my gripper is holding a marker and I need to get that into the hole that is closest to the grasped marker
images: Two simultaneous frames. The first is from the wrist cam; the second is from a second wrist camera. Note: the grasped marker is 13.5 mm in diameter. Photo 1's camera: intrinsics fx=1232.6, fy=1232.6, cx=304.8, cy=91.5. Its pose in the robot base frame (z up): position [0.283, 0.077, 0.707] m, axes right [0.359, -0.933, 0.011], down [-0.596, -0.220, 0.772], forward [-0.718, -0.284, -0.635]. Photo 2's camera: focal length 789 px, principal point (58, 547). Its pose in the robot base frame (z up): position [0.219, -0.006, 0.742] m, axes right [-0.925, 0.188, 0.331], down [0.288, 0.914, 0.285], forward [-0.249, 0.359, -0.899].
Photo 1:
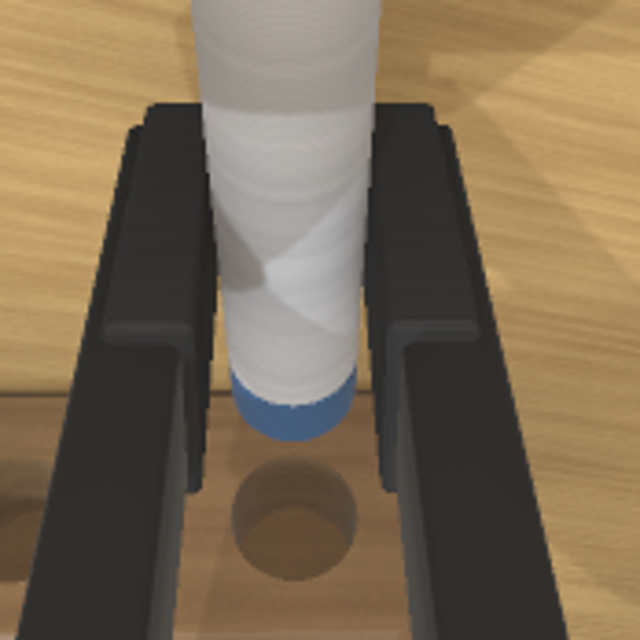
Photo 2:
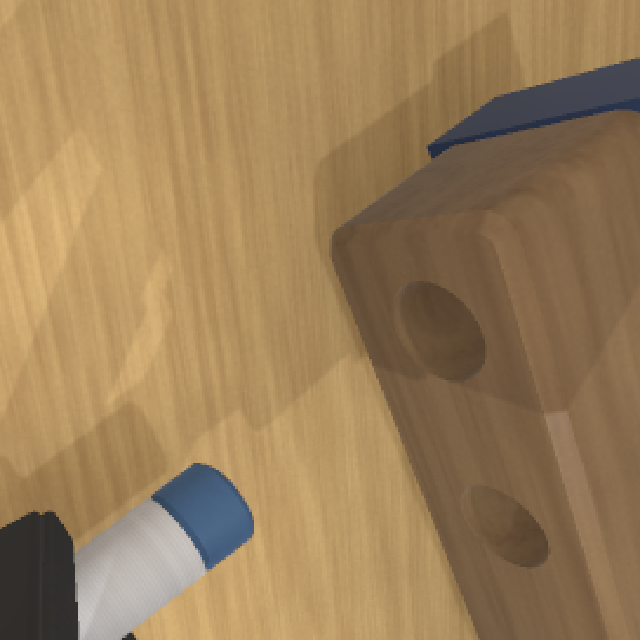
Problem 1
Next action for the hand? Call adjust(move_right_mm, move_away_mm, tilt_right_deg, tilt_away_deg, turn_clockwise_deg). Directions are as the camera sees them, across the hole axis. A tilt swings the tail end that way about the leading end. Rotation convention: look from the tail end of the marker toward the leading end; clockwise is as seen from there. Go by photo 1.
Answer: adjust(0.1, 1.3, 1, 0, 0)
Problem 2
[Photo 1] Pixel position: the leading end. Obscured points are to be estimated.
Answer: (293, 386)
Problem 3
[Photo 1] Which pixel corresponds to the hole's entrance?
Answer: (294, 516)
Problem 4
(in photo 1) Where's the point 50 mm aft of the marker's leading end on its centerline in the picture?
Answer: (287, 96)
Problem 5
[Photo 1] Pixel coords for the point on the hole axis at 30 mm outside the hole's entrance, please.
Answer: (294, 421)
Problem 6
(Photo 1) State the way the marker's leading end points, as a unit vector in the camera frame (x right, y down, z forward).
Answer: [0.00, 0.64, 0.77]
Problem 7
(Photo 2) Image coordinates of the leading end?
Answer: (226, 497)
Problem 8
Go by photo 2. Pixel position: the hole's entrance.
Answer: (436, 333)
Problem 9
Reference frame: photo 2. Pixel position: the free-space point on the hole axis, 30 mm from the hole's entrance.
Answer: (283, 448)
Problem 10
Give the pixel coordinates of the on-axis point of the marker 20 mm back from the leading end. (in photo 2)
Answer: (117, 581)
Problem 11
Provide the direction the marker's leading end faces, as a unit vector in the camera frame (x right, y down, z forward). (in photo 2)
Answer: [0.80, -0.60, 0.10]
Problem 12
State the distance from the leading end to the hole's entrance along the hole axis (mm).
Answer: 41.6 mm
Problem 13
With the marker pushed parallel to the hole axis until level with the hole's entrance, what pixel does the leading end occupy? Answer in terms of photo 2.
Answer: (443, 333)
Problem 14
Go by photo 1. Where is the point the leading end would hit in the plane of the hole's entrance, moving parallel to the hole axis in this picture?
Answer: (293, 525)
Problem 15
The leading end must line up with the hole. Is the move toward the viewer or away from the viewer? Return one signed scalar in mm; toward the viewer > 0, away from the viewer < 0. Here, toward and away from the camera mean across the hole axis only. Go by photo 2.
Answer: -1.1
